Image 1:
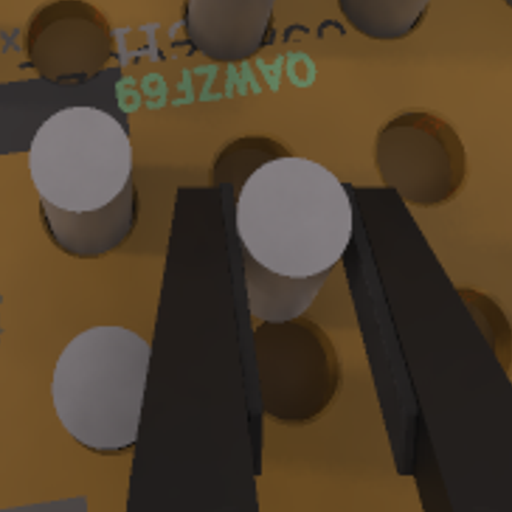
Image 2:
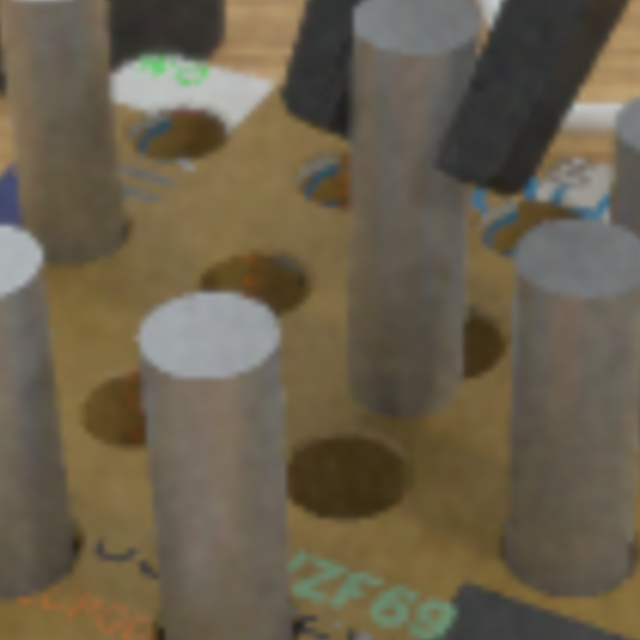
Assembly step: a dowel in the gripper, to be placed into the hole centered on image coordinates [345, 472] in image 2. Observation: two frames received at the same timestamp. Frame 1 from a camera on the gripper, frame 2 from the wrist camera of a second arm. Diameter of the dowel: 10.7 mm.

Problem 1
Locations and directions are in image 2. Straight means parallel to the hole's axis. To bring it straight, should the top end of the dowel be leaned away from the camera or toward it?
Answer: Lean it 3 degrees away from the camera.
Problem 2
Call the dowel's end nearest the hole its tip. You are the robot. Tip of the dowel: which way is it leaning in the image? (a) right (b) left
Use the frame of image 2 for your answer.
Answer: b
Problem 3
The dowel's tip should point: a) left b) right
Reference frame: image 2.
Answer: b
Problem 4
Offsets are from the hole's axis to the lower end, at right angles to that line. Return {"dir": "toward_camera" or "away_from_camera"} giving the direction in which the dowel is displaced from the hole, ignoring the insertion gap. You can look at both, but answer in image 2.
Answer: {"dir": "away_from_camera"}
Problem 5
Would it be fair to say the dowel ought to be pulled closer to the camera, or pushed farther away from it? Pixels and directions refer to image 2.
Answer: pulled
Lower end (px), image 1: (274, 274)
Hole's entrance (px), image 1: (257, 180)
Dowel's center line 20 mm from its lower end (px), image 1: (283, 248)
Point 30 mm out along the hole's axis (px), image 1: (282, 130)
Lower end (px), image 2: (403, 379)
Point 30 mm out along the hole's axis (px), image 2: (339, 198)
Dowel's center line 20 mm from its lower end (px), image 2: (410, 209)
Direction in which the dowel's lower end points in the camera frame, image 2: [0.00, 0.82, 0.57]
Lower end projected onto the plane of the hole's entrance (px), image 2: (404, 401)
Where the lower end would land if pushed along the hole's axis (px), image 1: (272, 276)
